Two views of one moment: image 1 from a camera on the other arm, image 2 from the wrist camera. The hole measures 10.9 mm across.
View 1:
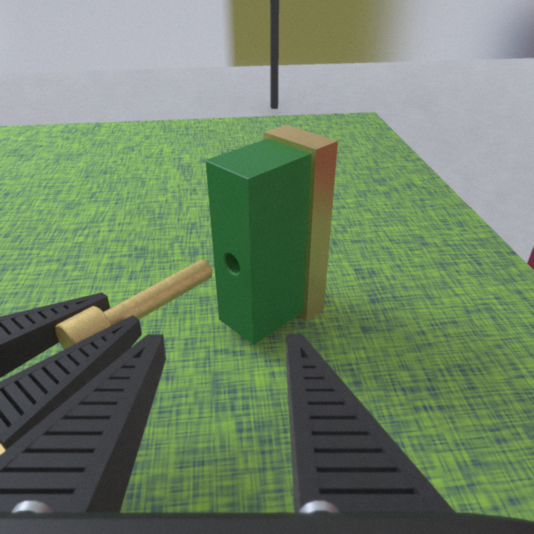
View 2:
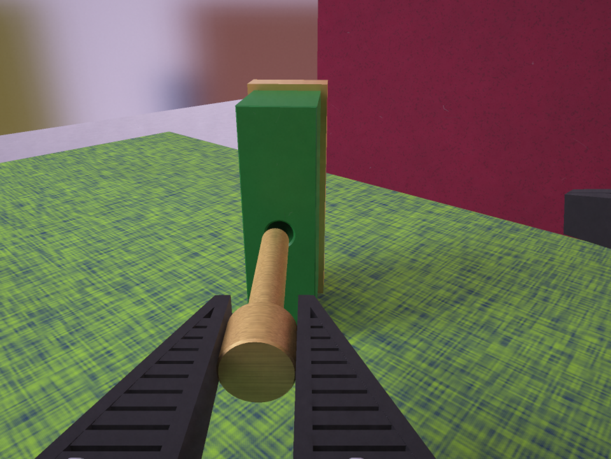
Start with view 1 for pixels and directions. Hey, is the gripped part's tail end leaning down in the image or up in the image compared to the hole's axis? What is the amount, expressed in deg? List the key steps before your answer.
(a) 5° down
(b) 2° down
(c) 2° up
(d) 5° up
Tip at (206, 268)
50 mm back along its center line: (113, 320)
If it were straight, that would be at (109, 318)
The difference has a component of 3.7 px down in the image
At about 2.48 px/mm, that's 3.7 / 2.48 = 1.5 mm
Its tail end leans asin(1.5 / 50) = 2° that way, so its tip points up in the image
=> b
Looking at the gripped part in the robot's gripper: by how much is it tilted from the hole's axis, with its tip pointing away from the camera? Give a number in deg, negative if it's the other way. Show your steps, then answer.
Tip at (206, 268)
50 mm back along its center line: (113, 320)
If it were straight, that would be at (109, 318)
The difference has a component of 2.1 px toward the camera
At about 0.72 px/mm, that's 2.1 / 0.72 = 2.9 mm
Its tail end leans asin(2.9 / 50) = 3° that way, so its tip points away from the camera
=> +3
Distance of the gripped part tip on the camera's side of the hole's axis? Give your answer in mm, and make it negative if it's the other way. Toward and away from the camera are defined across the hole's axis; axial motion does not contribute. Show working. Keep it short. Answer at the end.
View 1: tip at (206, 268), hole at (231, 264)
View 2: tip at (275, 239), hole at (279, 234)
Let g be the gap along the axis, d the offset away from view 1's camera, and s the offset downward in view 1
s ≈ -3.6 mm
In view 1 it looks 11.3 mm out along the axis: 0.85 g + 0.52 d = 11.3
In view 2 it looks -0.9 mm across the axis (right is positive): -0.56 d + 0.83 s = -0.9
Solving: g = 15.6 mm, d = -3.7 mm
=> +3.7
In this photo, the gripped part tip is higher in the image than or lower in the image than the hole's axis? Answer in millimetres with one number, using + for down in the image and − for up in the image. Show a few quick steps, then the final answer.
Tip at (206, 268), hole at (231, 264)
Gap along the axis ≈ 15.5 mm
Pushed straight in, it lands at (231, 255)
Its miss has a component of 7.4 px up in the image
Scale that way ≈ 2.04 px/mm
Offset = 7.4 / 2.04 = 3.6 mm
=> -3.6
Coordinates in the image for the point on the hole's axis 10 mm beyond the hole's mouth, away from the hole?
(215, 272)
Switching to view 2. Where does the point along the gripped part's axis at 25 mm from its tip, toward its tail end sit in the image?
(270, 273)
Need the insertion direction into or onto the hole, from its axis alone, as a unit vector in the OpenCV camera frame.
[0.06, -0.41, 0.91]
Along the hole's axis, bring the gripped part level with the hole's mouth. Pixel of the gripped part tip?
(280, 222)
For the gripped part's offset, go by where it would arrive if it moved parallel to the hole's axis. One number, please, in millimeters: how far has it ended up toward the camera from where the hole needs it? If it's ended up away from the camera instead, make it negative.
+5.1 mm
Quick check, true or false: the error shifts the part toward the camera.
True
